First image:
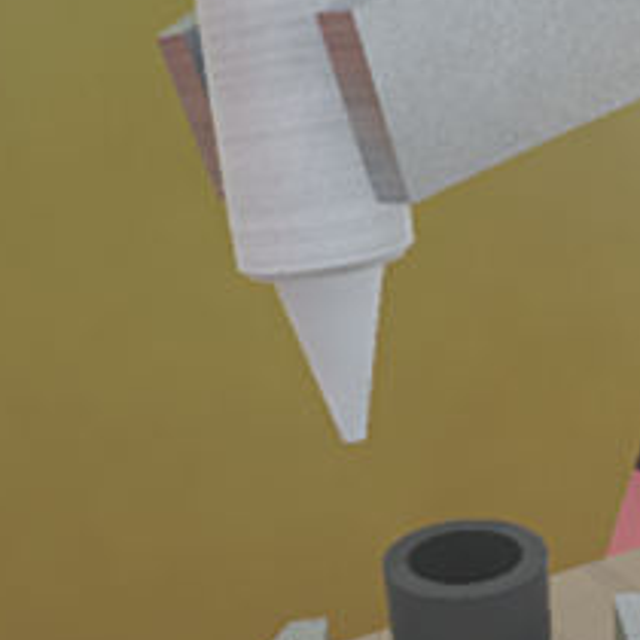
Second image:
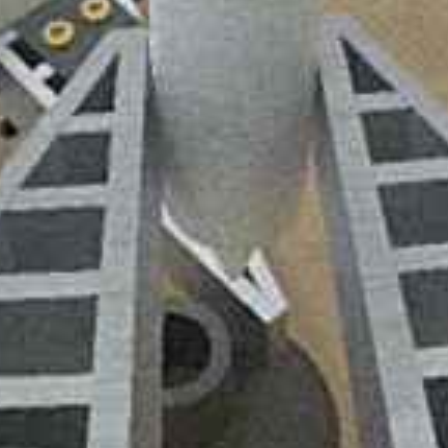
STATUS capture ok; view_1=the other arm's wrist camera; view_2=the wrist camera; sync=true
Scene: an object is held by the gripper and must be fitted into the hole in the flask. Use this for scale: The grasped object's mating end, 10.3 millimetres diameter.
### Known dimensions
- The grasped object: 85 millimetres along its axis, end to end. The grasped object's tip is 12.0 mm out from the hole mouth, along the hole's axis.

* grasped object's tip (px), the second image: x=233, y=274
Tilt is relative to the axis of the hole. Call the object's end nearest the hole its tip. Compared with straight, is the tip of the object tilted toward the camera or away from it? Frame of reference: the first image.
The tip is tilted 2° toward the camera.
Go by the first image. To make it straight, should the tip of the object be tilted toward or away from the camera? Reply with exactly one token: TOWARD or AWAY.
AWAY
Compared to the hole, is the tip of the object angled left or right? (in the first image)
Right.
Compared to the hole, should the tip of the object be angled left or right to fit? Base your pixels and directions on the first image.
Left.
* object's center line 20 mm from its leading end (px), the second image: x=234, y=180
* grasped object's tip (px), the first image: x=354, y=437
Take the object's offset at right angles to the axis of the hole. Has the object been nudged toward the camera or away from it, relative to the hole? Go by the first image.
Away from it
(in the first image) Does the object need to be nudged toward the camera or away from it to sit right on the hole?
Toward it
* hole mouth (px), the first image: x=464, y=555
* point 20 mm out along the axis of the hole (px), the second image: x=152, y=272
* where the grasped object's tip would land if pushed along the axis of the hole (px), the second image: x=237, y=320
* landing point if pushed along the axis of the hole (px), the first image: x=368, y=550
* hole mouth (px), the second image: x=169, y=349
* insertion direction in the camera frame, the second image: [0.04, 0.70, 0.72]
